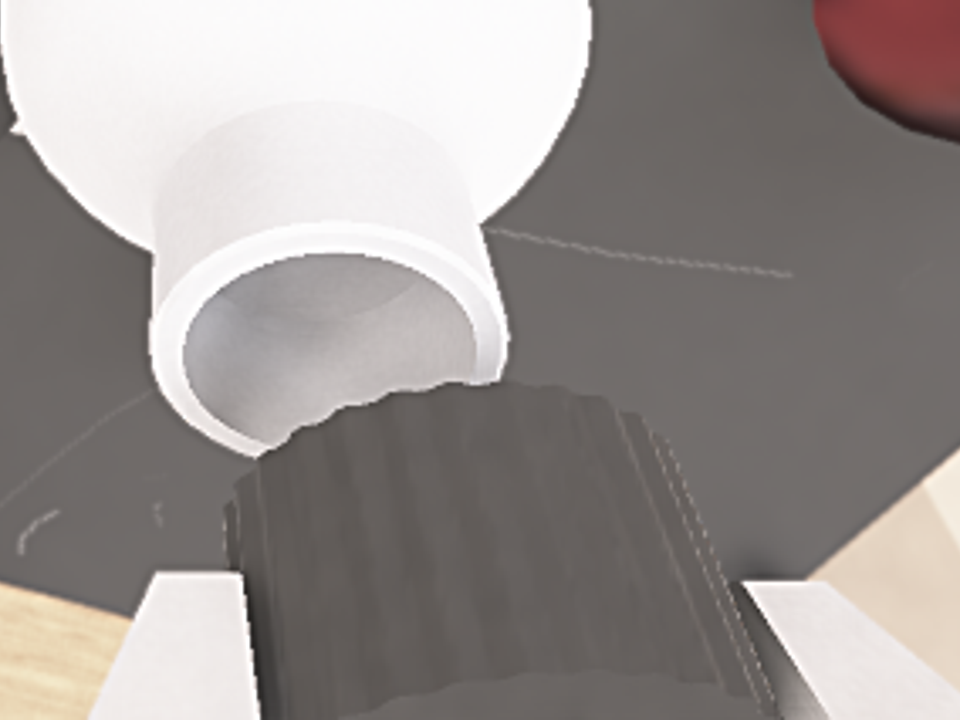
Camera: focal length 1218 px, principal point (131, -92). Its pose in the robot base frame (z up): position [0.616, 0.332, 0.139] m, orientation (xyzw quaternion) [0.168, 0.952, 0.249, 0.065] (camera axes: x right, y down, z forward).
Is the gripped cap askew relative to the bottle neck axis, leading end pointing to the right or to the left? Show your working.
Leading end at (446, 513)
10 mm back along its center line: (482, 661)
If it were straight, that would be at (474, 653)
The difference has a component of 7.3 px to the right
At about 15.37 px/mm, that's 7.3 / 15.37 = 0.5 mm
Its tail end leans asin(0.5 / 10) = 3° that way, so its leading end points to the left
Answer: left

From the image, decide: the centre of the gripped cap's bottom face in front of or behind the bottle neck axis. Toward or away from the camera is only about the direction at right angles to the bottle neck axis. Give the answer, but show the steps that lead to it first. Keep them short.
Leading end at (446, 513), bottle neck at (328, 358)
Gap along the axis ≈ 9.2 mm
Pushed straight on, it lands at (425, 406)
Its miss has a component of 57.9 px away from the viewer
Scale that way ≈ 8.57 px/mm
Offset = 57.9 / 8.57 = 6.8 mm
Answer: behind

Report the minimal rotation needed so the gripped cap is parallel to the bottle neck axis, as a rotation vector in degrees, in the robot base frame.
[7, 2, 0]

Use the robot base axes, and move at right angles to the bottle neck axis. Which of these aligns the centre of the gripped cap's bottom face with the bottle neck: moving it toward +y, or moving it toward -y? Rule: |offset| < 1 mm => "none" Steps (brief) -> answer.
Move to the right ≈ -6.9 mm, along [-0.99, 0.15, 0.00]
Move away from the viewer ≈ -6.8 mm, along [0.15, 0.99, 0.00]
y: -6.9 × 0.15 + -6.8 × 0.99 = -7.8 mm
Answer: -y

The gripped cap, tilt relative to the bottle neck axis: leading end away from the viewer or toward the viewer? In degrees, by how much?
6° toward

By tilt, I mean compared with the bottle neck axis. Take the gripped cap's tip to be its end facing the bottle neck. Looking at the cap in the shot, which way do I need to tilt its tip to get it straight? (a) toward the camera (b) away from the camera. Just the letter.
b

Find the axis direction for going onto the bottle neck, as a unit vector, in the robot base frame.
[0.00, 0.00, -1.00]

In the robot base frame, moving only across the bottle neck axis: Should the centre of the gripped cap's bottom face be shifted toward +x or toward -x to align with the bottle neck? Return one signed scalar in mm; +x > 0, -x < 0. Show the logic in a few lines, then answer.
Move to the right ≈ -6.9 mm, along [-0.99, 0.15, 0.00]
Move away from the viewer ≈ -6.8 mm, along [0.15, 0.99, 0.00]
x: -6.9 × -0.99 + -6.8 × 0.15 = 5.8 mm
Answer: +5.8

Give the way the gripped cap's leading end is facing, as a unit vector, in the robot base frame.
[0.03, -0.11, -0.99]
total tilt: 7°
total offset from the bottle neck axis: 9.7 mm
